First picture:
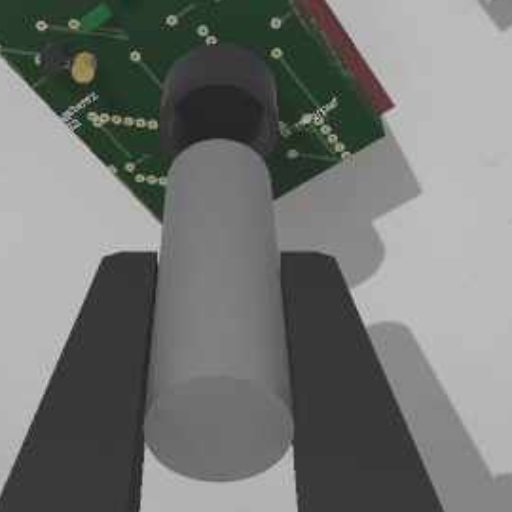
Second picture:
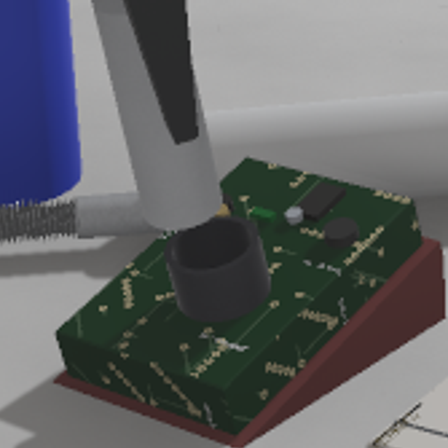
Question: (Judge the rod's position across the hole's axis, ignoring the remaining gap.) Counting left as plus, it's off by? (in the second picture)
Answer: 3.4 mm
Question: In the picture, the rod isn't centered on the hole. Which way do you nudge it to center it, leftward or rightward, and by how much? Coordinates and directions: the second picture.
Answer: Rightward, 3.4 mm
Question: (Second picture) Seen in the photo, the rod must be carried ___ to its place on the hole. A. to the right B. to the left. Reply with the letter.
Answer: A
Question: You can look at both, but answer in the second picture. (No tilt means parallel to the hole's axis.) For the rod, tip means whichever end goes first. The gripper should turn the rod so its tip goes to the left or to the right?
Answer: So the tip goes to the right.
